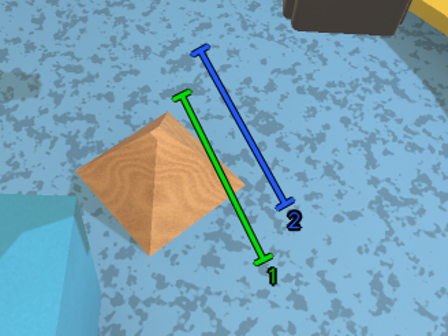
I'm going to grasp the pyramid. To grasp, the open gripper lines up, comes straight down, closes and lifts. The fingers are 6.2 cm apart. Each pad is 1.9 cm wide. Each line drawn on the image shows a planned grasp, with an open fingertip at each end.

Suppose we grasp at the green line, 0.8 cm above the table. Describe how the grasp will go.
It slips out of the fingers as they lift.
